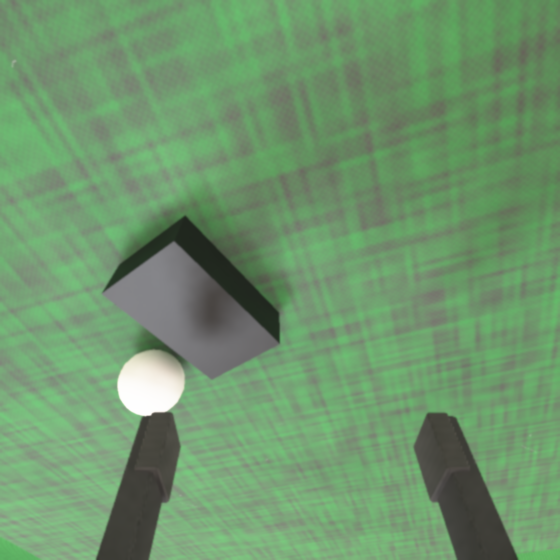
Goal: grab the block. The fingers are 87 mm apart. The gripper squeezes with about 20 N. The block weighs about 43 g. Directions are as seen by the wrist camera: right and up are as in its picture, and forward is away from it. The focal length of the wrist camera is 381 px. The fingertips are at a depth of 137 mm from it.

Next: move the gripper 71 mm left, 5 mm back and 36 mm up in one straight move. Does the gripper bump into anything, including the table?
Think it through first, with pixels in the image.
Path of the gripper's tip: (299, 430) to (96, 330)
Height above the table: 55 mm to 37 mm
Nothing is in the way.
Answer: No

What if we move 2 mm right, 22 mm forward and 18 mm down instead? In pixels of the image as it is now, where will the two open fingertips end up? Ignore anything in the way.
(196, 452) and (405, 452)

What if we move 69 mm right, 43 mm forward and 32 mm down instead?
(348, 460) and (530, 460)

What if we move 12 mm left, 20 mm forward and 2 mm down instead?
(160, 415) and (371, 415)
